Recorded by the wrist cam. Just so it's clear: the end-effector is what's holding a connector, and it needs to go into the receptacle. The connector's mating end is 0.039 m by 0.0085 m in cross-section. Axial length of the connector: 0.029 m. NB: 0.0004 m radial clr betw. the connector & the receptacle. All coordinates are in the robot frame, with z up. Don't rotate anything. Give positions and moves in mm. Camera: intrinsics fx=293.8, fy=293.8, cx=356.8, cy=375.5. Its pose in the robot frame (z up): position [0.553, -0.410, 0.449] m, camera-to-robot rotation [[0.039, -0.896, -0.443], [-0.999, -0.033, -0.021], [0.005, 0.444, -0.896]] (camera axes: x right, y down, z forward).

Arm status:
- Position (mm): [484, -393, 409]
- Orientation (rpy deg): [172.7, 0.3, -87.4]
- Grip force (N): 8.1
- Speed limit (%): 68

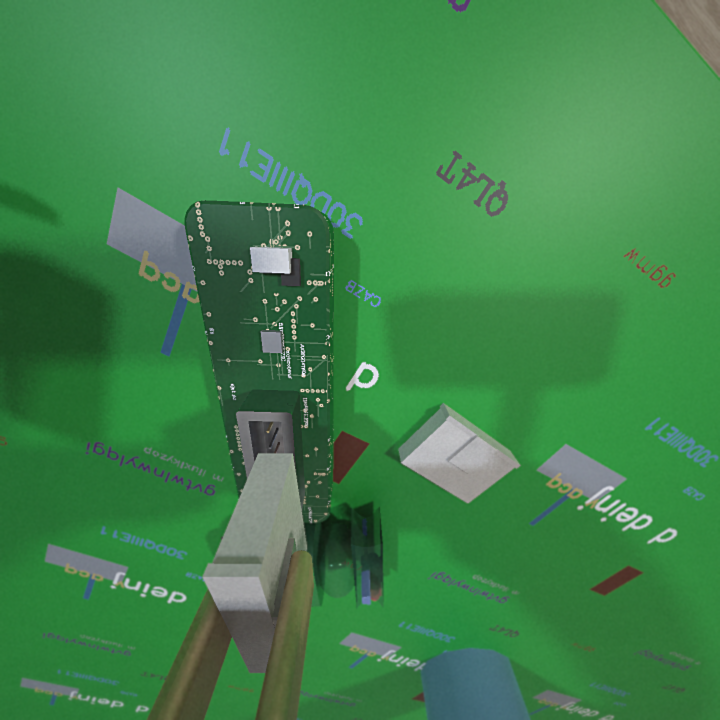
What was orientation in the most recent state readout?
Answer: [172.7, 0.3, -87.4]
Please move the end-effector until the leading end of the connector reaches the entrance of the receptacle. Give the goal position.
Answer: [484, -386, 398]
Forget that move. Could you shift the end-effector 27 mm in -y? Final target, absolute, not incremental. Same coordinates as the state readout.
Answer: [484, -420, 409]
